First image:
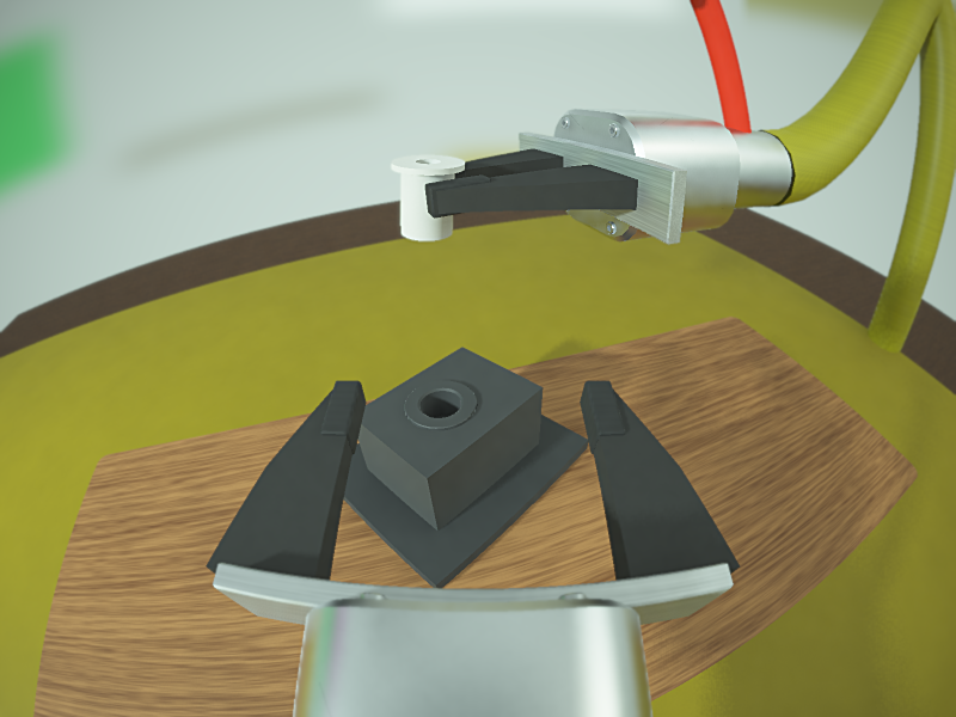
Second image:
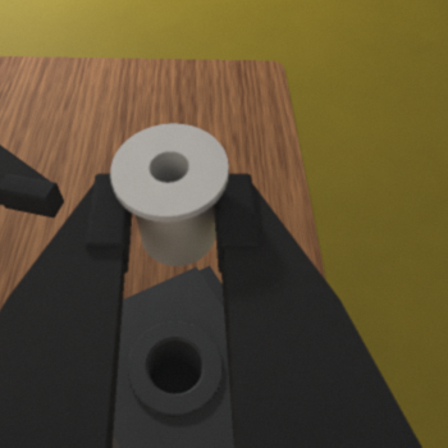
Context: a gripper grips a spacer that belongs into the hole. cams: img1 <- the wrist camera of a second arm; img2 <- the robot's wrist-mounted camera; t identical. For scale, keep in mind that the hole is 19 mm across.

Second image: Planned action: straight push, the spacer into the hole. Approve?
Not yet. Tilt the spacer's top 4.6° right and 5.0° farther from the camera, pivoting on its leading end. Move the spacer 0.6 mm left and 2.4 mm farther from the camera. Then push it straight in.
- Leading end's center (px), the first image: [426, 231]
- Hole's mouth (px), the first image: [440, 402]
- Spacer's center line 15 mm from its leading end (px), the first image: [427, 191]
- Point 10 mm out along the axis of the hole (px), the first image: [438, 385]
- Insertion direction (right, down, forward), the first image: [0.05, 0.82, 0.57]
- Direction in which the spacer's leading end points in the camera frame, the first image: [-0.06, 0.79, 0.61]
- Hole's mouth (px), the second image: [175, 365]
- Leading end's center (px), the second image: [178, 232]
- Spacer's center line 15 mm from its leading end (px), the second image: [173, 196]
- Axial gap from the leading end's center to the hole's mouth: 79.1 mm
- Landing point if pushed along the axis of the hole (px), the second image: [176, 371]
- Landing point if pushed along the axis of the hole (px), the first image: [445, 400]
